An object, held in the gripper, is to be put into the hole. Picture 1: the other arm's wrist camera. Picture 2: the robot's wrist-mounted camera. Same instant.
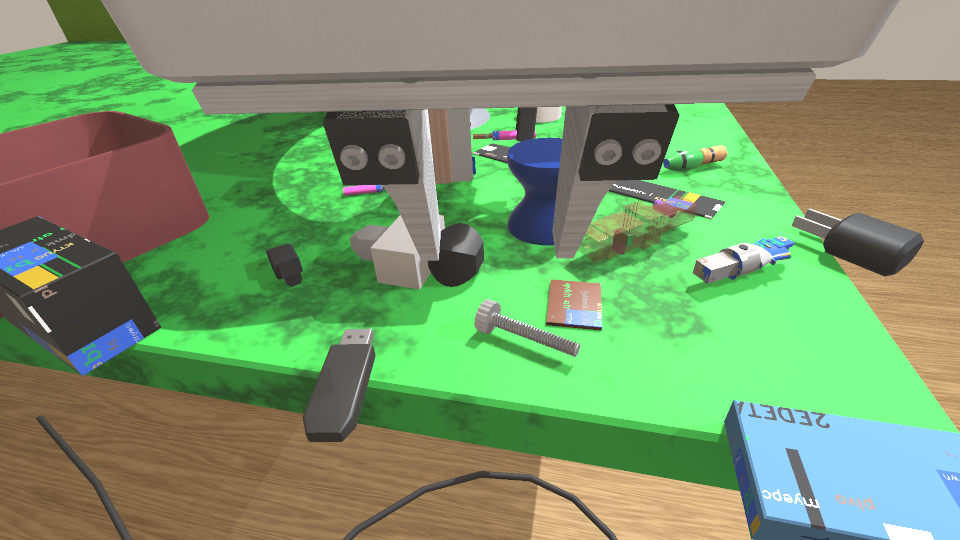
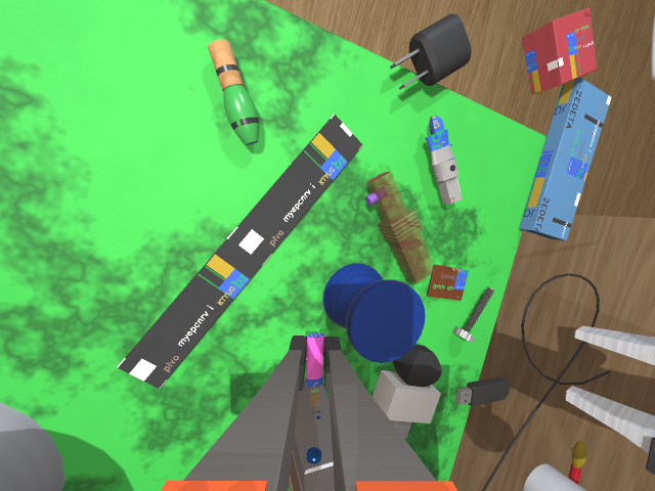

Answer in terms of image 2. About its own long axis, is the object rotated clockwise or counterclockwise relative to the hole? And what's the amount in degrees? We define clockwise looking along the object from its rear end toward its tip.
Hard to tell from this view: probably between 15° clockwise and 18° counterclockwise. A closer look or another angle would help.

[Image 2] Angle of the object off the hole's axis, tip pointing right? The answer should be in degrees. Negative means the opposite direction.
-2

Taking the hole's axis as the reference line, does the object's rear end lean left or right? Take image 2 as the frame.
Right

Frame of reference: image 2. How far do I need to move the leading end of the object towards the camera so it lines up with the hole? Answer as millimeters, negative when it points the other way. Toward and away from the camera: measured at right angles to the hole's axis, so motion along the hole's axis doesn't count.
3.6

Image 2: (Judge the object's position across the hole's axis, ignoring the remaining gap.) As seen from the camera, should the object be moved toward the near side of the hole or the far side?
near
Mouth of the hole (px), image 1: (470, 131)
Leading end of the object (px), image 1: (473, 136)
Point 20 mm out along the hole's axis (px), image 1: (503, 129)
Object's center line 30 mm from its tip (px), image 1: (521, 134)
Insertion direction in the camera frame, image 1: [-1.00, 0.05, 0.00]
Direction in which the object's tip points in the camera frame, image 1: [-1.00, 0.04, 0.04]
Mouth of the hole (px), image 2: (316, 412)
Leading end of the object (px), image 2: (313, 404)
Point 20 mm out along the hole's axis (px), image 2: (315, 376)
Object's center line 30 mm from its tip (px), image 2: (315, 351)
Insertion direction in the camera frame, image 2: [0.01, 0.99, 0.16]
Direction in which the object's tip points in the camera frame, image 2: [-0.03, 0.99, 0.16]
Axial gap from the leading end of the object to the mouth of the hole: 1.4 mm
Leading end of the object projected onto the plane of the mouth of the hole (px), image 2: (313, 407)
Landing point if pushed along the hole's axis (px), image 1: (470, 137)

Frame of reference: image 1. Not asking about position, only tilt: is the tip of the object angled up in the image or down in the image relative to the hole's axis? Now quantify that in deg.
0°

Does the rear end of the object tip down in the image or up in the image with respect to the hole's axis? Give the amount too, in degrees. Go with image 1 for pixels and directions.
0°
